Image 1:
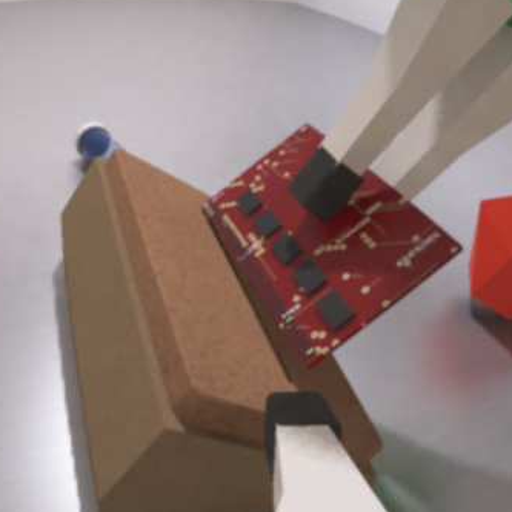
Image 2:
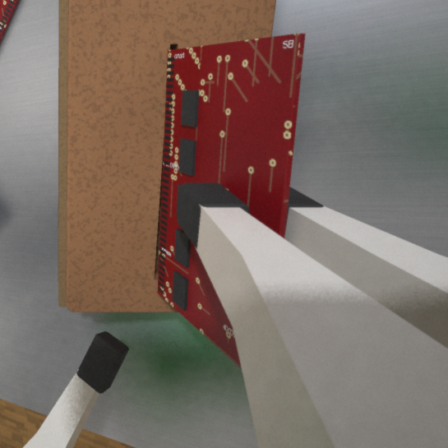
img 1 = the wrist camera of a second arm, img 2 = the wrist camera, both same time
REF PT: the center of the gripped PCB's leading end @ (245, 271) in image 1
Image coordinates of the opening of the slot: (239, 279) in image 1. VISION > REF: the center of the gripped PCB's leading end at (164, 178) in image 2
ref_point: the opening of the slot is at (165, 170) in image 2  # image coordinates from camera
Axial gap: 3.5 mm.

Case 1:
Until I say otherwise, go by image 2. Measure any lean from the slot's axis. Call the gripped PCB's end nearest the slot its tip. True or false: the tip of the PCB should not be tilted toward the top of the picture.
False
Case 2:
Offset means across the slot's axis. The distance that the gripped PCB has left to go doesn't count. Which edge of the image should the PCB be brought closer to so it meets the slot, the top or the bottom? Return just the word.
top
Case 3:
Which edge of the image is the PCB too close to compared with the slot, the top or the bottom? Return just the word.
bottom
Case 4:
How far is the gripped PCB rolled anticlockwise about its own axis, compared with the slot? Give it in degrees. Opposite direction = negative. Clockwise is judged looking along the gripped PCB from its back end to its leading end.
0
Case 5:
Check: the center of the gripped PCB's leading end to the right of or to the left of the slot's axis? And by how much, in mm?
Left, 1.3 mm
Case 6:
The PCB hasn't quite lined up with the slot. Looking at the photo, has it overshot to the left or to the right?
It has overshot to the left.
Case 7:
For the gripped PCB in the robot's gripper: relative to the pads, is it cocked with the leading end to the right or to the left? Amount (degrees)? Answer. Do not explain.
Left, 18 deg
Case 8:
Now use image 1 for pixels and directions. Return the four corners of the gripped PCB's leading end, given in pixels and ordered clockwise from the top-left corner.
(203, 208), (205, 211), (305, 364), (302, 361)
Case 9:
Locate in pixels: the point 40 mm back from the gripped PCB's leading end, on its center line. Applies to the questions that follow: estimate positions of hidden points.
(357, 183)
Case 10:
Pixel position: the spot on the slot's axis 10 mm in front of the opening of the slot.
(261, 253)
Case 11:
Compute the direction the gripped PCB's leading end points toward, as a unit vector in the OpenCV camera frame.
[-0.77, 0.60, 0.22]
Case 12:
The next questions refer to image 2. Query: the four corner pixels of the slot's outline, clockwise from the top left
(169, 47), (177, 47), (161, 277), (154, 277)
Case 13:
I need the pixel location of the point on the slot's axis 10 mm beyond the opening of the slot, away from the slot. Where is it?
(174, 179)
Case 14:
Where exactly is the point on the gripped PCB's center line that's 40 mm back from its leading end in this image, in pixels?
(263, 218)
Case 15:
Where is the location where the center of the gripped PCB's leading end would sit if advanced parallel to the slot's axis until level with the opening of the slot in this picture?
(161, 174)
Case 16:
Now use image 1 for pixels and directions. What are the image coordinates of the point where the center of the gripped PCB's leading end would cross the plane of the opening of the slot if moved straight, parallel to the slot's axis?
(237, 281)
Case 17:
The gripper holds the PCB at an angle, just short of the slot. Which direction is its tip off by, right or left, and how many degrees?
Left, 12 degrees
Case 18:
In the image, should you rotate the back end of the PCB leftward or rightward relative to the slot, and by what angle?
Leftward, 12°
